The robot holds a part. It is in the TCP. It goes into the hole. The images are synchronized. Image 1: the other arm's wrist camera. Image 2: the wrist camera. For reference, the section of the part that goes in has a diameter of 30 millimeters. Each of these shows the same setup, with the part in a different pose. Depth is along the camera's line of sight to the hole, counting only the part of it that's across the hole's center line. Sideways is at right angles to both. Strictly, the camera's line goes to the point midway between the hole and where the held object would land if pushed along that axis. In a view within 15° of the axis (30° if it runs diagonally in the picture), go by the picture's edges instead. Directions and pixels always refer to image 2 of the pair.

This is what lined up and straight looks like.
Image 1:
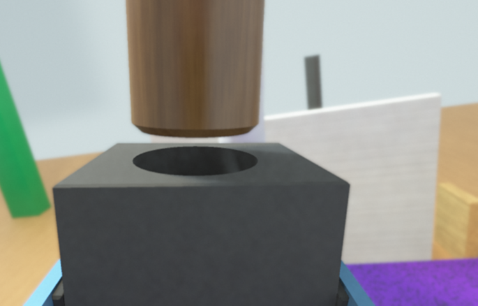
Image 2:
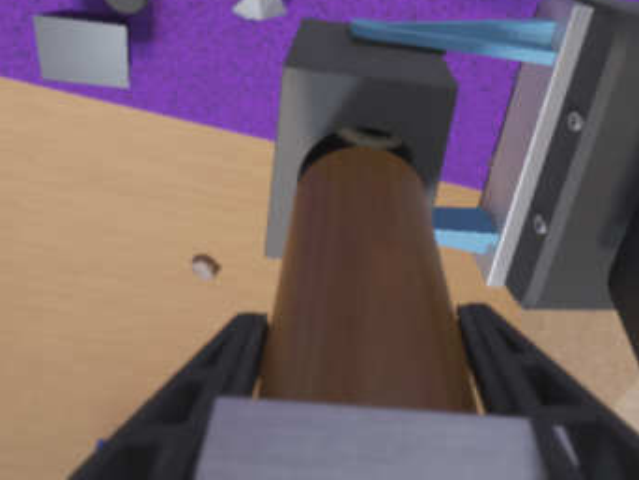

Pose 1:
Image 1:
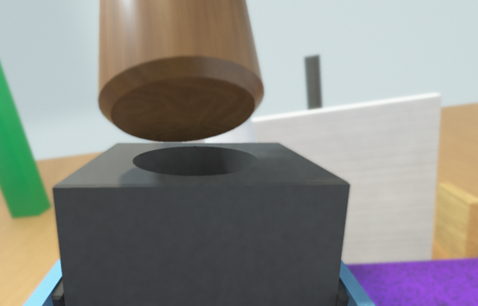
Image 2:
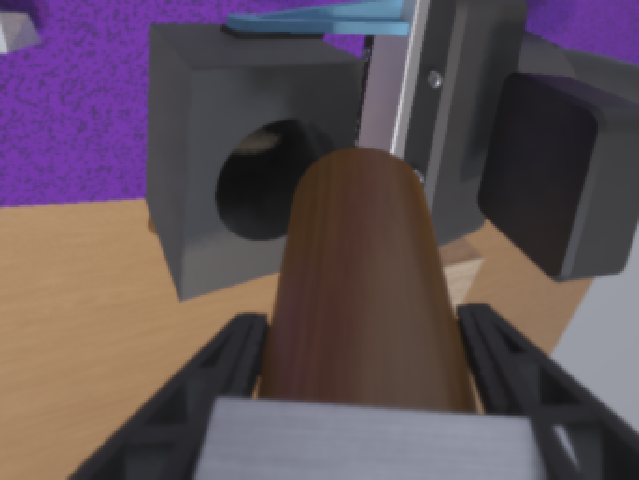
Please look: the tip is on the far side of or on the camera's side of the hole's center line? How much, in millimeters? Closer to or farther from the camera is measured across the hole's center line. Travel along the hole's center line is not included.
12 mm to the far side
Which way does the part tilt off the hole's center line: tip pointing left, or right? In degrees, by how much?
25.9 degrees right
